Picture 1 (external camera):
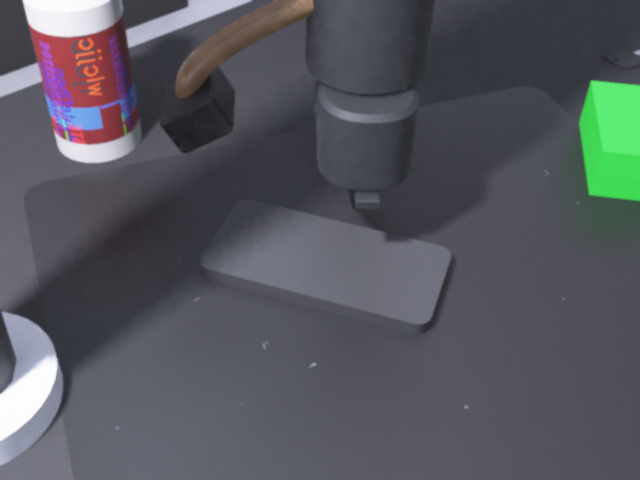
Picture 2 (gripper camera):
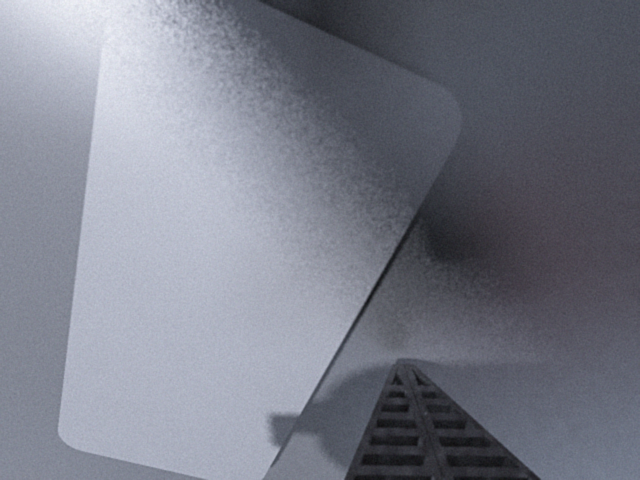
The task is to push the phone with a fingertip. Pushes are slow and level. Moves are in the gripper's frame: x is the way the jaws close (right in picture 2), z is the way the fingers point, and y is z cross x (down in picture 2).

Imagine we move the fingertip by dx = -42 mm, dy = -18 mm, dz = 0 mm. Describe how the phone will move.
It slides along with almost no turn.

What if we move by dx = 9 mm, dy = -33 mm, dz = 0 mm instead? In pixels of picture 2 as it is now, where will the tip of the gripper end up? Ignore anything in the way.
(456, 273)

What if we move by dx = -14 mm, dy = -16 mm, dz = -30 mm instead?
(368, 424)
